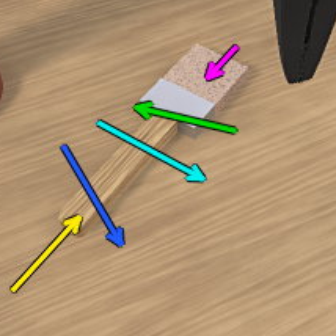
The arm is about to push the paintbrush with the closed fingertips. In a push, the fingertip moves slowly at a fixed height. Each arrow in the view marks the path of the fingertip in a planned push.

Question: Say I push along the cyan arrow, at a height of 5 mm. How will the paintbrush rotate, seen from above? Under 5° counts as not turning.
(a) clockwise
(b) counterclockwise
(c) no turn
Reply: b
